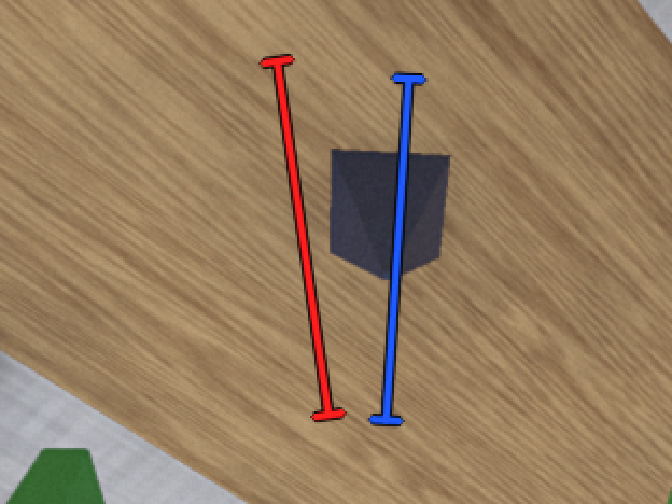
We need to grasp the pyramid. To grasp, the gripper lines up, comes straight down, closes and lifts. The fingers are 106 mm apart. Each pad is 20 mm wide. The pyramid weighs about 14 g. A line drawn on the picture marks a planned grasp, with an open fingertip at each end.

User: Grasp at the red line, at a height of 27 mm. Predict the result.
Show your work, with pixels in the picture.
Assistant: Open fingertips: (277, 61) and (328, 415)
Way in: clear.
Between the pads: nothing. They close 5 mm to the side of it.
Answer: The fingers miss it, and close on air.
